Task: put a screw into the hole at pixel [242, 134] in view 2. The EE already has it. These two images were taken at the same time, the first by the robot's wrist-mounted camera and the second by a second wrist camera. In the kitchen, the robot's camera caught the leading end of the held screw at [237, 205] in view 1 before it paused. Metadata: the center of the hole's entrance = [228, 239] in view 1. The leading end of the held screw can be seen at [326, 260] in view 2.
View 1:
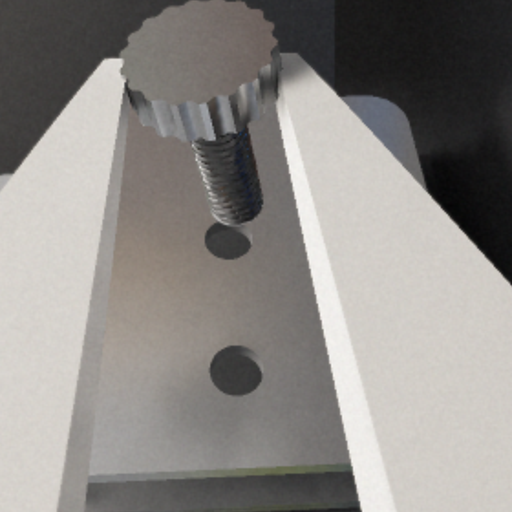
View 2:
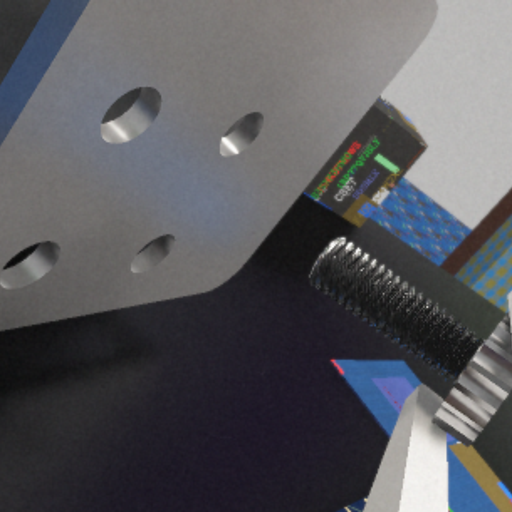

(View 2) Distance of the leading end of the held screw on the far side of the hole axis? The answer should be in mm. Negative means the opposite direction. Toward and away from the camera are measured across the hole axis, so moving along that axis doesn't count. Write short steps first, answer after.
View 2: tip at [326, 260], hole at [242, 134]
View 1: tip at [237, 205], hole at [228, 239]
Let g be the gap along the axis, d the offset away from view 2's camera, and s the offset to the right in view 2
s ≈ -6.0 mm
In view 2 it looks 27.0 mm out along the axis: 0.91 g + 0.41 d + 0.01 s = 27.0
In view 1 it looks 7.3 mm out along the axis: 0.56 g + 0.8 d + 0.22 s = 7.3
Solving: g = 36.3 mm, d = -14.7 mm
Final answer: -14.7
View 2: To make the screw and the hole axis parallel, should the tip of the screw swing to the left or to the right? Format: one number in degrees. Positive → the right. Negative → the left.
10
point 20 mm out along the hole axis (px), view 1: [229, 193]
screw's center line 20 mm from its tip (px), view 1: [221, 143]
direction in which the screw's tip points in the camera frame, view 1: [0.17, 0.68, 0.71]
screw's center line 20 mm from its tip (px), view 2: [406, 317]
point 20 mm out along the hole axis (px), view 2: [306, 199]
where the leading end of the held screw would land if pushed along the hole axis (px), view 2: [197, 130]
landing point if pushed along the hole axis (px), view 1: [235, 292]
